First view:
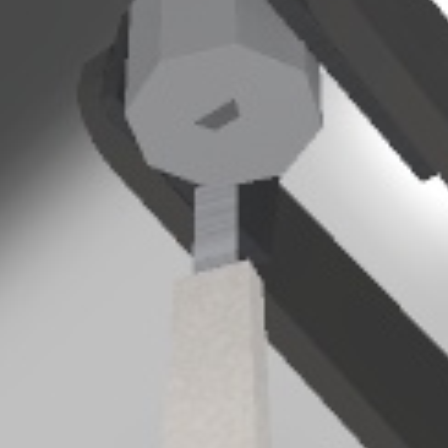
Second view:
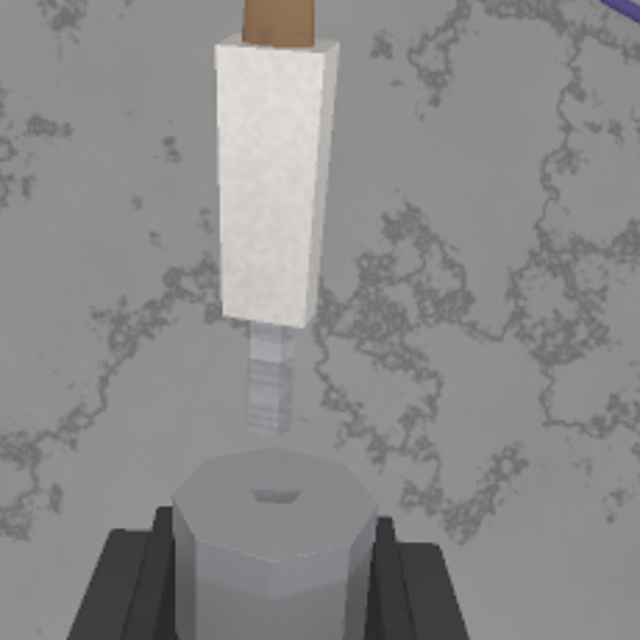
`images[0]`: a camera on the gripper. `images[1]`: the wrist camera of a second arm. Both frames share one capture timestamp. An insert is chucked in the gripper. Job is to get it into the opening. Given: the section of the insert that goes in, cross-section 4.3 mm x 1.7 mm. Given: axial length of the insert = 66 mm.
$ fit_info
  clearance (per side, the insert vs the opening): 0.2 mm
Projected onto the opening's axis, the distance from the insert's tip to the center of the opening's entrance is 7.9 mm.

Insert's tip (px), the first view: (219,188)
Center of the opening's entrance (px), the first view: (220,117)
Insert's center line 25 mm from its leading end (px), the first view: (217,399)
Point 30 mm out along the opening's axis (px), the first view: (218,361)
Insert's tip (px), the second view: (265,431)
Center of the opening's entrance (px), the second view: (275,496)
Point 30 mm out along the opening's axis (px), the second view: (286,190)
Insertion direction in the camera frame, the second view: [0.01, 0.86, 0.52]
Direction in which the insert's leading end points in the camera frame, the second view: [0.01, 0.86, 0.52]
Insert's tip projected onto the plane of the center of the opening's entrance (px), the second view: (262,503)
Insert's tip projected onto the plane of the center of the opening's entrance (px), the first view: (219,129)

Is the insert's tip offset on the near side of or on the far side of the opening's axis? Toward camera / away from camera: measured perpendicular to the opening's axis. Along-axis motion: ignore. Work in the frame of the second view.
Near side

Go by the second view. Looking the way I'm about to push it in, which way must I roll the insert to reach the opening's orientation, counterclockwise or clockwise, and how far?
Counterclockwise, 17°.

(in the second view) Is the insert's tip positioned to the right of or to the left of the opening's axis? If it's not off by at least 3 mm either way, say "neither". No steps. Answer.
neither
